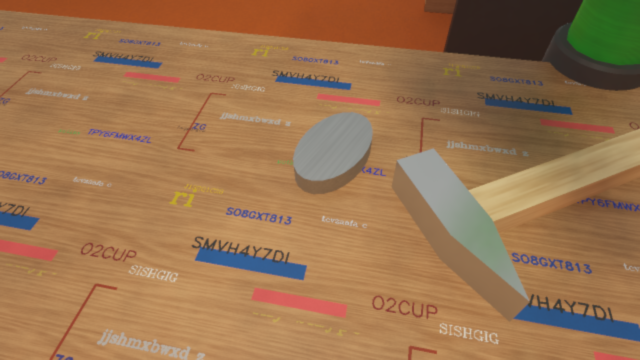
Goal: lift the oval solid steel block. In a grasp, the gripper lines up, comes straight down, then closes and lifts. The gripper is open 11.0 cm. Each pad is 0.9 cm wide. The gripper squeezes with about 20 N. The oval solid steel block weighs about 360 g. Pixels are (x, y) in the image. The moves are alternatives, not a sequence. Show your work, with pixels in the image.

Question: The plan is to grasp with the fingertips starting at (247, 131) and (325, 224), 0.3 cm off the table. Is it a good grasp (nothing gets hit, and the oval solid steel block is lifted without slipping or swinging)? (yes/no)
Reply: Way in: clear.
The fingers overlap it by 1.2 cm from their tips.
They only catch its edge, so the first finger pushes it aside.
Answer: no

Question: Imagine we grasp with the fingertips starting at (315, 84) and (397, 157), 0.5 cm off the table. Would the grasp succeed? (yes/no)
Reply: Way in: clear.
The fingers overlap it by 1.1 cm from their tips.
They only catch its edge, so the first finger pushes it aside.
Answer: no
